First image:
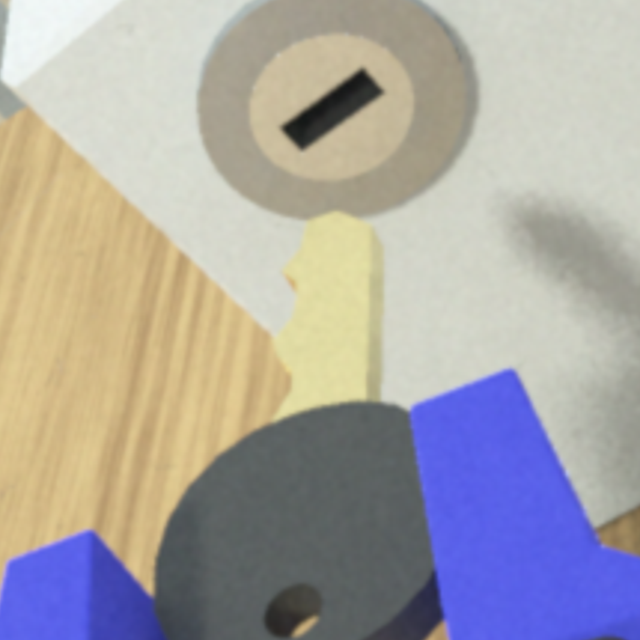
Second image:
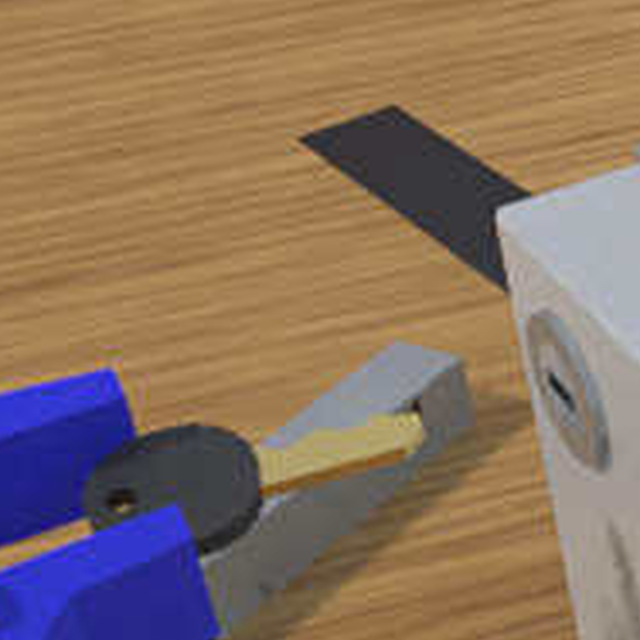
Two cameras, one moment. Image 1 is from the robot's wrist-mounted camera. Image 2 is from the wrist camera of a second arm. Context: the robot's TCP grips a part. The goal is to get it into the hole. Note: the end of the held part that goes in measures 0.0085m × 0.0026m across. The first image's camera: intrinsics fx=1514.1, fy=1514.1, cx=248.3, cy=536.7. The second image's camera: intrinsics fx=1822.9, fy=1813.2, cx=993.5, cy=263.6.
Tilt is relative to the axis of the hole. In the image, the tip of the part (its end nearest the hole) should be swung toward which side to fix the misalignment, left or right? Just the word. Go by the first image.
left
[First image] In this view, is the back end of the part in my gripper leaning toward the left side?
Yes
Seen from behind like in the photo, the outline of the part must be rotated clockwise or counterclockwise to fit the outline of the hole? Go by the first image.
counterclockwise
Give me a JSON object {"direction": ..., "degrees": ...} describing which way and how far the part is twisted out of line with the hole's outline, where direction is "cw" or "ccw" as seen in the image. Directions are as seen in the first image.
{"direction": "cw", "degrees": 12}
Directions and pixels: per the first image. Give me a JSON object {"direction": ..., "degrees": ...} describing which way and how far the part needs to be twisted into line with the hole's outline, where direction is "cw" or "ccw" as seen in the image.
{"direction": "ccw", "degrees": 12}
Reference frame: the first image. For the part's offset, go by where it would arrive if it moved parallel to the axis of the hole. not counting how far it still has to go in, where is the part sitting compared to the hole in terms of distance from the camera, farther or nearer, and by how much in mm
nearer, 2 mm
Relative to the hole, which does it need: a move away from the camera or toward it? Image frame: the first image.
away
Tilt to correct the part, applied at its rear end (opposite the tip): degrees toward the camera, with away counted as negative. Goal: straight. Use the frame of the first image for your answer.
3°
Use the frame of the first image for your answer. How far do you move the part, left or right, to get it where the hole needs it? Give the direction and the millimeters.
2 mm right
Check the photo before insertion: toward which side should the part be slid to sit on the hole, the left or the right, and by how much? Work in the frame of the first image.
The right, 2 mm
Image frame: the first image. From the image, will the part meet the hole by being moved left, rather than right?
No
